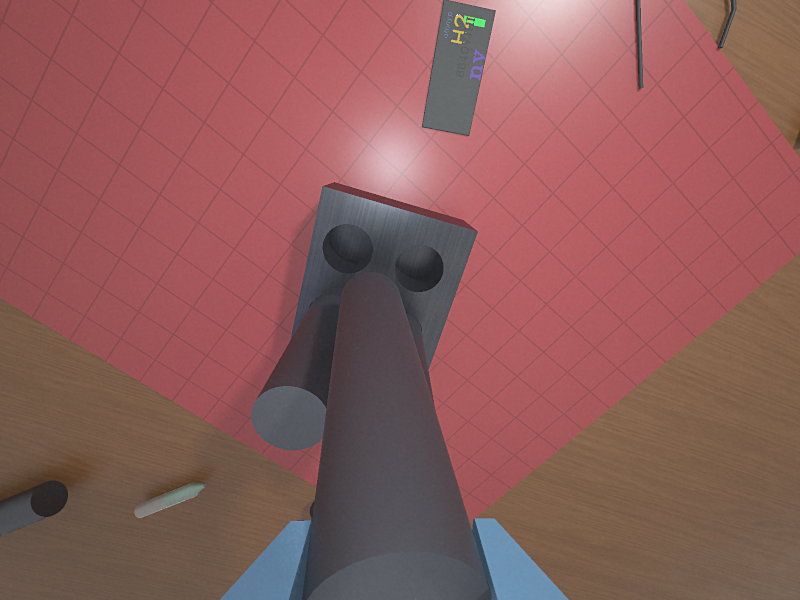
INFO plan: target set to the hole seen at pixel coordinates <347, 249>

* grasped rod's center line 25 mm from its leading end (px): (372, 323)
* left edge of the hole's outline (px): (322, 249)
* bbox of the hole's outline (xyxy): [322, 224, 372, 273]
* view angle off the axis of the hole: 14°
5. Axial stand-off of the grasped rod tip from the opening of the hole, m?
Can't tell exactly when looking along the axis: about 0.0380 to 0.0600 m. A look from the side would settle it.
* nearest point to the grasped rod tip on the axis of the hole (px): (336, 271)
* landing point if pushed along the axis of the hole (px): (375, 273)
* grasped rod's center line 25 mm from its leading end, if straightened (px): (367, 322)
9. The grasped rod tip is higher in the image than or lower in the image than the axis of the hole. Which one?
lower
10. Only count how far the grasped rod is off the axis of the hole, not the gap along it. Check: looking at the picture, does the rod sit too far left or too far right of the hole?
Too far right
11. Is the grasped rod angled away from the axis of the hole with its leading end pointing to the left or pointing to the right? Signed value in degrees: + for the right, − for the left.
-5
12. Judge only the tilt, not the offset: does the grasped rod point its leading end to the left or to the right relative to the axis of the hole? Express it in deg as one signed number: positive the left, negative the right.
5
